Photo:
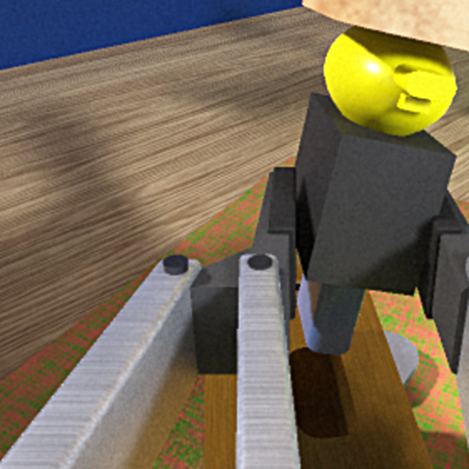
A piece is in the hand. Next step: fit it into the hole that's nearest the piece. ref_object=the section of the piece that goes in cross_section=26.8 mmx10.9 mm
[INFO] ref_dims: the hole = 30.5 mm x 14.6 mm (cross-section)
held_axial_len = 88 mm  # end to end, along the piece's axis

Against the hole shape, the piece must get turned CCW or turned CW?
CCW

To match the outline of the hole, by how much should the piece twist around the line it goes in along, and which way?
Anticlockwise, 2°.

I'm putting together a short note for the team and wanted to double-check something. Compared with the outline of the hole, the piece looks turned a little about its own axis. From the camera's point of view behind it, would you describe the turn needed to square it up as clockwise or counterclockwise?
Counterclockwise

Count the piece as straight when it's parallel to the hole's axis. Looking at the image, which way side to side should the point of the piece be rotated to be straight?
Right

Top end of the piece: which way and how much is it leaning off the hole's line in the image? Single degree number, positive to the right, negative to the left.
9°

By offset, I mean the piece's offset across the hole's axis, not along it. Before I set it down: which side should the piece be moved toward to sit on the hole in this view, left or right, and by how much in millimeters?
Right, 1.2 millimeters

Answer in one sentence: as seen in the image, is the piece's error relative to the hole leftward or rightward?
Its error is leftward.

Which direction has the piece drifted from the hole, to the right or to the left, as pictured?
It has drifted to the left.

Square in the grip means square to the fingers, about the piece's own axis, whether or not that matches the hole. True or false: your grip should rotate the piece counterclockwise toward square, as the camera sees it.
False

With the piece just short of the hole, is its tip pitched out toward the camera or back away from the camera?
Out toward the camera

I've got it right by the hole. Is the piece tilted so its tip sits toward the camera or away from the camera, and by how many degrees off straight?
Tip toward the camera, 12°

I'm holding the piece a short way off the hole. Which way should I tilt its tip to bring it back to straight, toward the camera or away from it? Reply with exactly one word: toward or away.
away

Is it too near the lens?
No
